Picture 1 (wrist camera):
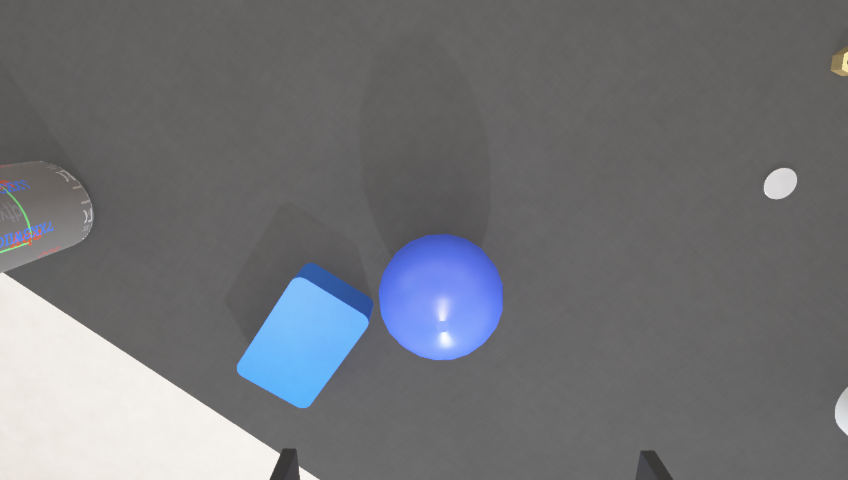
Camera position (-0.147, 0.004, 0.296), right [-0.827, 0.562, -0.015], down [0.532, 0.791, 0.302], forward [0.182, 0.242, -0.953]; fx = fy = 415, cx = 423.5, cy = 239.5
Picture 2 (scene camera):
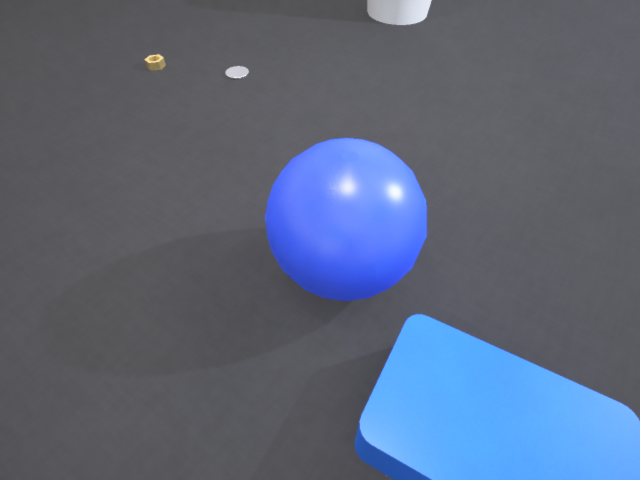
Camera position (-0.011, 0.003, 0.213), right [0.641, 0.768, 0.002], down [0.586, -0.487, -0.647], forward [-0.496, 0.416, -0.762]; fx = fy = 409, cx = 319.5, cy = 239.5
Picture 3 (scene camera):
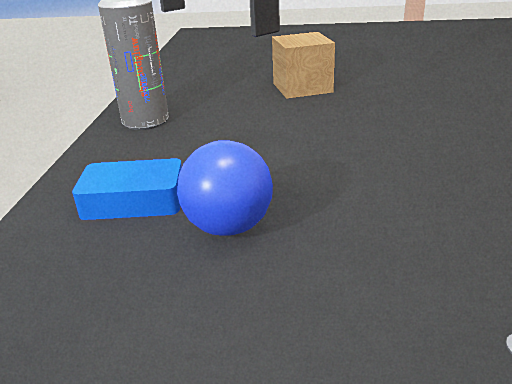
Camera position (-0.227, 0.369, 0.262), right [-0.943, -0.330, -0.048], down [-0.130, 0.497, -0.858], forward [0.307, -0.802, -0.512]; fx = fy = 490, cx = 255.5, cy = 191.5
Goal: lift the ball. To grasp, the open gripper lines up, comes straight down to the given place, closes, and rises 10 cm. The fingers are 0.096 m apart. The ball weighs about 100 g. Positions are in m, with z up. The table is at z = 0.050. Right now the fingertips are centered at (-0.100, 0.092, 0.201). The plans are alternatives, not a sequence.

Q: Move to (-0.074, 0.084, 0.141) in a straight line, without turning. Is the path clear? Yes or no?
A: Yes

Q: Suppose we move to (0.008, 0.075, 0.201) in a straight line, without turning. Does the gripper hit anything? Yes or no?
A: No

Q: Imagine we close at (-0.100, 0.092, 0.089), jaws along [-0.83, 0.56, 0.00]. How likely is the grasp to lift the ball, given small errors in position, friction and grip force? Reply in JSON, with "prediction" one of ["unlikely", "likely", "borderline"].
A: {"prediction": "likely"}

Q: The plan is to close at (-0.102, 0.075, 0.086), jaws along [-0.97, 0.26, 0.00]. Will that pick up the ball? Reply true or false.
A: true

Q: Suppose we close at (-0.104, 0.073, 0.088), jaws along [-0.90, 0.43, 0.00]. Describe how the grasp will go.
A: It's held firmly, and lifts cleanly.

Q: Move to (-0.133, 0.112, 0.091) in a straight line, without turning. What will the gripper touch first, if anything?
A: The ball
